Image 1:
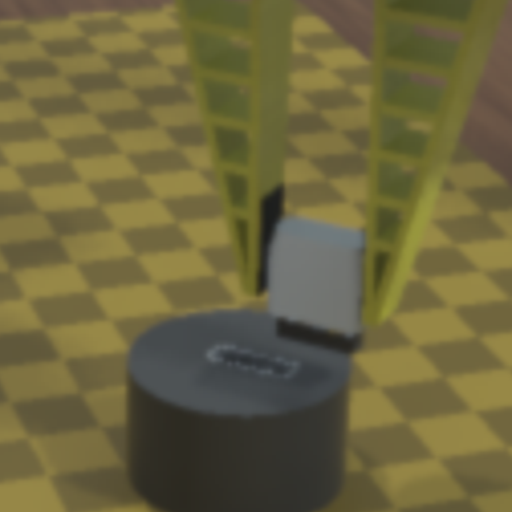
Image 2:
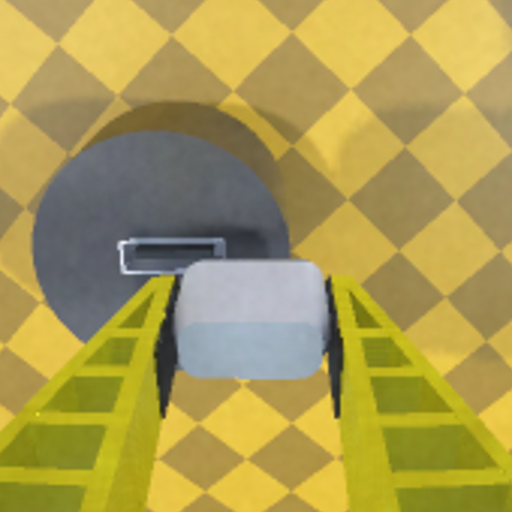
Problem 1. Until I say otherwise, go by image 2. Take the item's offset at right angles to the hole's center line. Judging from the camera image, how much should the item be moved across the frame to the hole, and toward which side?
16 mm toward the left
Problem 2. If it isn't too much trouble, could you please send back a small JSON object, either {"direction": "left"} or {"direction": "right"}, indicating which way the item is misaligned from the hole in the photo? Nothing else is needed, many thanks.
{"direction": "right"}
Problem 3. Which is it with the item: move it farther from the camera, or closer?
Move it farther from the camera, 4 mm.
